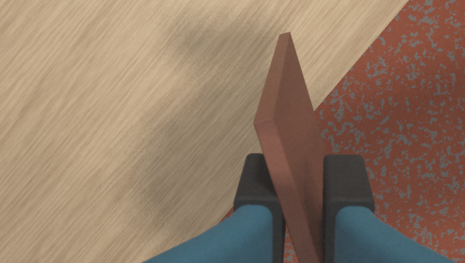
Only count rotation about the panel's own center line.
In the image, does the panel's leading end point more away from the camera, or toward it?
away
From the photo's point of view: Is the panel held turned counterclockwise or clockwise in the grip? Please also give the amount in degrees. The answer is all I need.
counterclockwise, 17°
